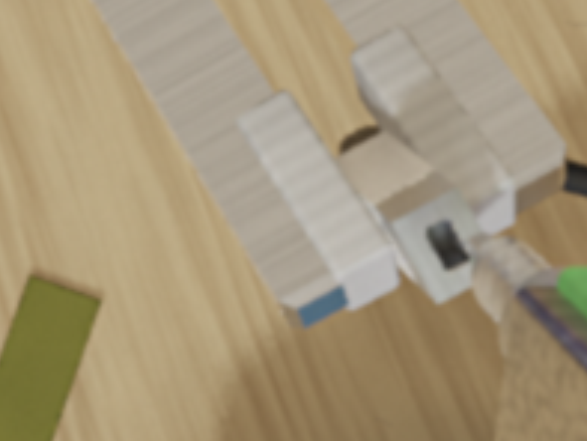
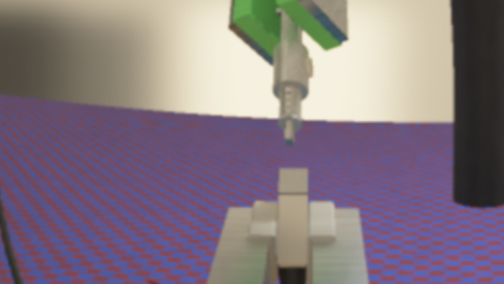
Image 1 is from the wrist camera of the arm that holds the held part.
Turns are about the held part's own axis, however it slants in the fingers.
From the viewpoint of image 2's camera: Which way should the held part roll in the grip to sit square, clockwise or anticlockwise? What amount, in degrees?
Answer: Anticlockwise, 24°
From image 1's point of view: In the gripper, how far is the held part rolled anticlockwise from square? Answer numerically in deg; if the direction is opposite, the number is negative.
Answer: +24
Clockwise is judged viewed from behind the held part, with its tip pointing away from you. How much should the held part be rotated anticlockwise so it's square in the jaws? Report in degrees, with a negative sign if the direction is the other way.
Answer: -24
